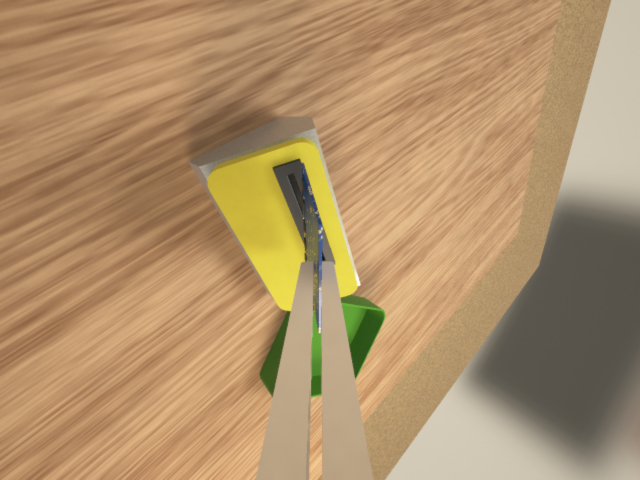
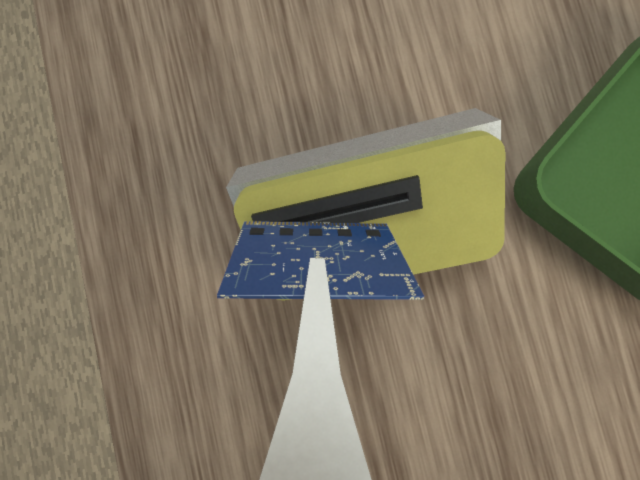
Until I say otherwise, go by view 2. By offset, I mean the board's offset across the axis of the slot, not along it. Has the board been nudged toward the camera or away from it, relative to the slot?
Away from it
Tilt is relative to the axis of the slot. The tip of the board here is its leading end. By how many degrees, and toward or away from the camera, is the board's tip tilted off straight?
3.5 degrees, away from the camera.
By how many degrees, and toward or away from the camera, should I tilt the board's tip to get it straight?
3.5 degrees, toward the camera.
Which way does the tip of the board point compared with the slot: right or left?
Left
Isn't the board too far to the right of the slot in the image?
No
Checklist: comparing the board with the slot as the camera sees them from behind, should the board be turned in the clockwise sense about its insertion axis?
No
